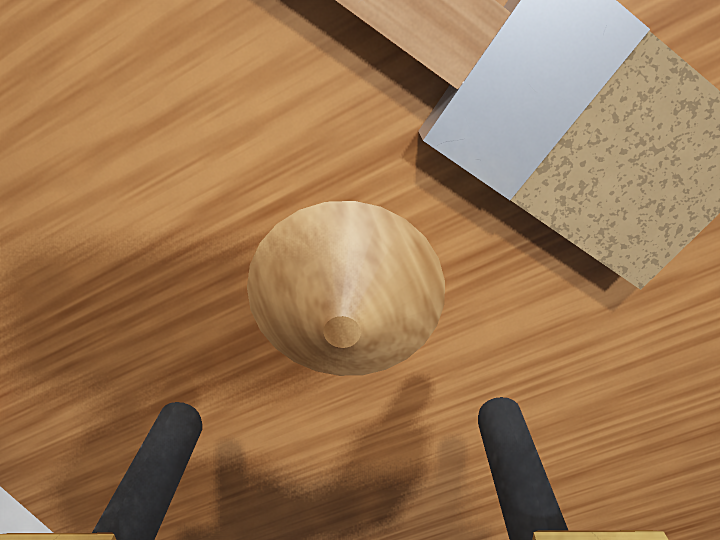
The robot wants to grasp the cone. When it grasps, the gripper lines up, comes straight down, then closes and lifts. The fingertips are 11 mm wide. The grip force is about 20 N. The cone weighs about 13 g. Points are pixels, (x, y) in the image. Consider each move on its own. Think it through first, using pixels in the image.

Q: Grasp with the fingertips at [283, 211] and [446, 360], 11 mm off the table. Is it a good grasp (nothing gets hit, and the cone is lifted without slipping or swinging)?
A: Way in: clear.
The fingers overlap it by 9 mm from their tips.
They meet a corner or a slope.
That's too steep for friction to hold.
Answer: No

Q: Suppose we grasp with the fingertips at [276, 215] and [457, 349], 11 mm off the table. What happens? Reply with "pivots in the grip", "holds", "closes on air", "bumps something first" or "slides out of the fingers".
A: Way in: clear.
The fingers overlap it by 8 mm from their tips.
They meet a corner or a slope.
That's too steep for friction to hold.
Answer: slides out of the fingers
